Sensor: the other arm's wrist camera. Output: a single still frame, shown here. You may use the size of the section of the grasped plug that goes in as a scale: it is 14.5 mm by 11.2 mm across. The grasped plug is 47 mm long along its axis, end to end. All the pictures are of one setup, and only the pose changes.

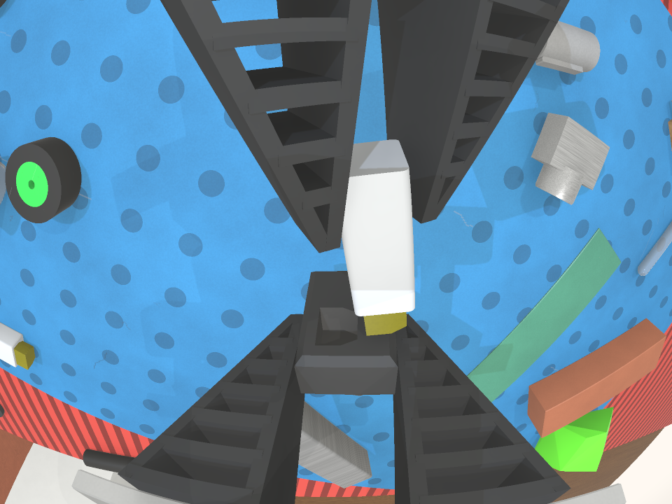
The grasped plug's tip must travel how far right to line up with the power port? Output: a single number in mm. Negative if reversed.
-13.7
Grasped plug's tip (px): (385, 315)

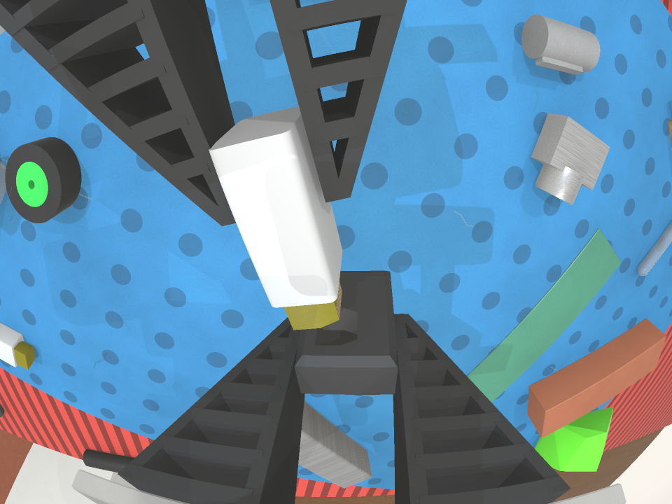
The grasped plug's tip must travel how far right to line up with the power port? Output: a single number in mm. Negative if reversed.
+4.3
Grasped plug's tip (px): (319, 307)

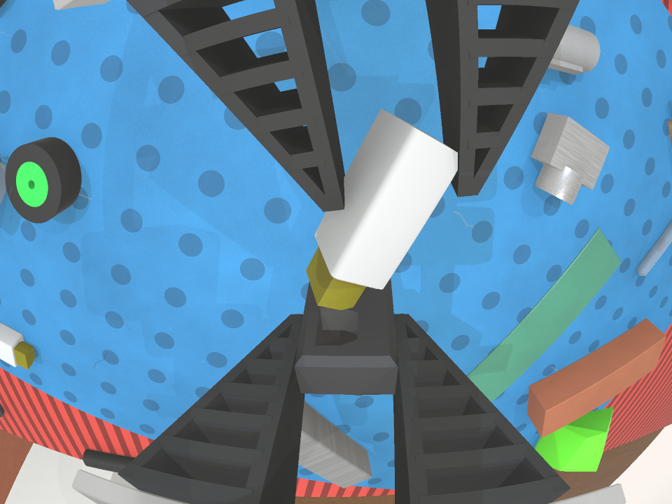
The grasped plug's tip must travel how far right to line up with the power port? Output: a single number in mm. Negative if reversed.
+1.3
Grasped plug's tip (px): (329, 291)

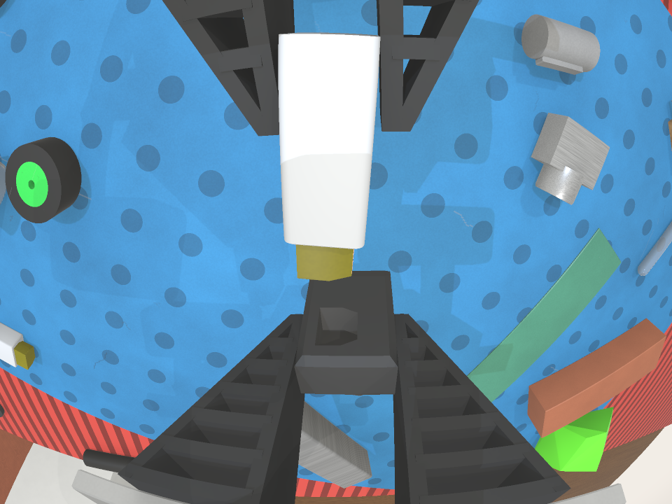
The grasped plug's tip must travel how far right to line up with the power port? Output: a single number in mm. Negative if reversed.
+1.0
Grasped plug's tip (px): (327, 260)

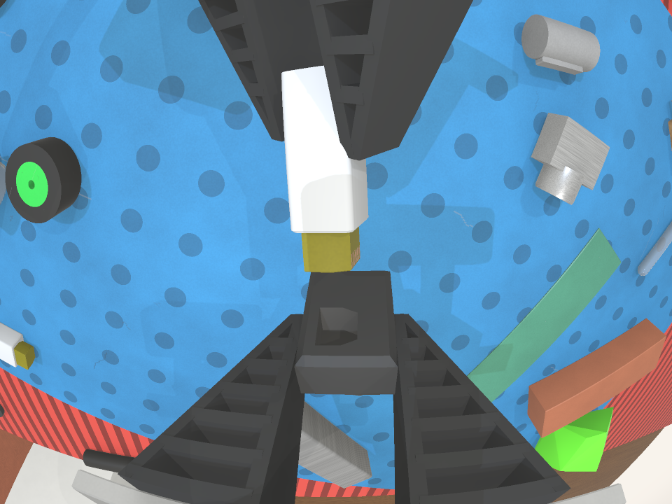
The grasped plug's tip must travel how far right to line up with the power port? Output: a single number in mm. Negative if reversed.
-0.6
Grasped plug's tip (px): (334, 264)
